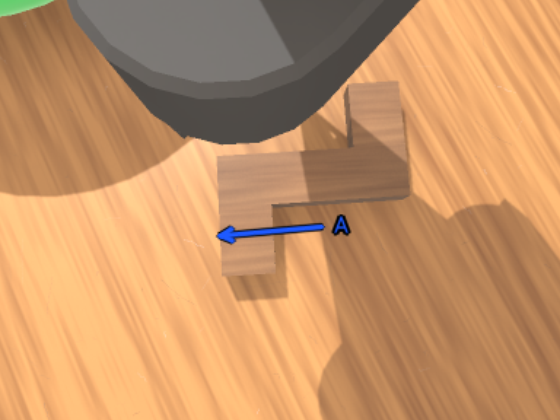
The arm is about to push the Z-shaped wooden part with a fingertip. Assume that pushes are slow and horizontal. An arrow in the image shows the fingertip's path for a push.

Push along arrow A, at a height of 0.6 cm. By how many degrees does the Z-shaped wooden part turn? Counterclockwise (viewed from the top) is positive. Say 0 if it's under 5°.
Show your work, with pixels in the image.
The push goes from (321, 226) to (220, 235).
In the image, it goes mostly left.
The center of mass is at (311, 178).
The push's line passes below the center of mass.
Pushing left, below the center of mass, turns it clockwise.
Answer: -19
